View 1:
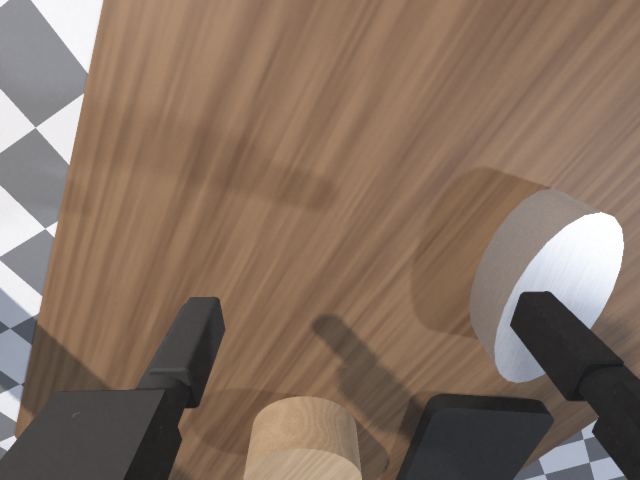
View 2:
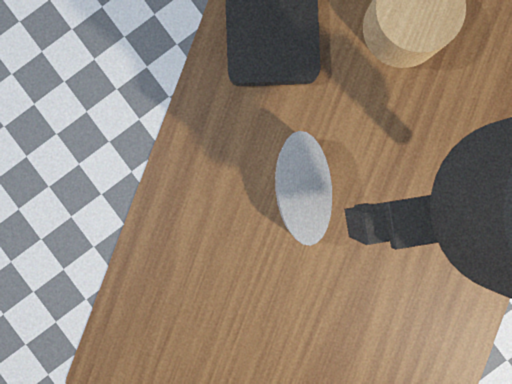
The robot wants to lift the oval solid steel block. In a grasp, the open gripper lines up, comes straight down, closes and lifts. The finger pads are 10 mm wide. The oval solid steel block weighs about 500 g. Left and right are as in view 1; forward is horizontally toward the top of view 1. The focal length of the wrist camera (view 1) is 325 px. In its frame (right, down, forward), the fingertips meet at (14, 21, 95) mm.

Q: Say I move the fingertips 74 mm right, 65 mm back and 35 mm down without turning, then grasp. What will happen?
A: It slips out as the fingers close.

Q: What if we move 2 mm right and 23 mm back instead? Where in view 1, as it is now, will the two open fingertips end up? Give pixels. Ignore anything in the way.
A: (237, 369) and (499, 364)
